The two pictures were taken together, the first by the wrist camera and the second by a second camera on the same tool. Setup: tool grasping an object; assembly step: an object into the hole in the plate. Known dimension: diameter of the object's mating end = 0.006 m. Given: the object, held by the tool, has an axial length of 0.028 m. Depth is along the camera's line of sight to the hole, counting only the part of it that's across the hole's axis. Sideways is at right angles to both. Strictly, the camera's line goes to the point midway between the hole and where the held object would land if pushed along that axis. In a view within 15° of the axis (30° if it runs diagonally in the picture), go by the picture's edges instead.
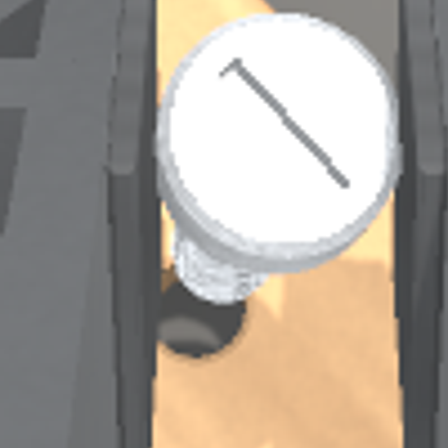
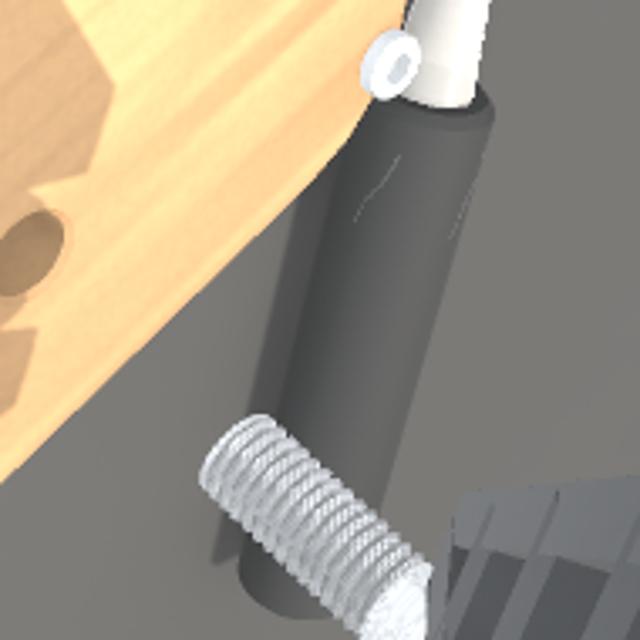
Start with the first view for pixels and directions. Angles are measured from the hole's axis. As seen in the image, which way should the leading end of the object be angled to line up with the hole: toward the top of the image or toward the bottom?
top
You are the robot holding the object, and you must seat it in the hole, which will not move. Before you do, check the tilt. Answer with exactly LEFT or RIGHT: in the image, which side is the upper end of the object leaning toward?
RIGHT
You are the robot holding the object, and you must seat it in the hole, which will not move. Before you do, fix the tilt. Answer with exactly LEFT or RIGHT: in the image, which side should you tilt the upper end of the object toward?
LEFT
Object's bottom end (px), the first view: (222, 250)
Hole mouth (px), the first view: (196, 305)
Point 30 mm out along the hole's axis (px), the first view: (177, 221)
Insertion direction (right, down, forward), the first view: [0.00, 0.39, 0.92]
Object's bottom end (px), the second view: (234, 450)
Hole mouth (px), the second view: (30, 258)
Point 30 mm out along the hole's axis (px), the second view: (364, 513)
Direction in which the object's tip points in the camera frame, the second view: [-0.71, -0.55, 0.44]
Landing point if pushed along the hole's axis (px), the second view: (23, 286)
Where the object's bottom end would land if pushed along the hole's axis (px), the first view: (229, 303)
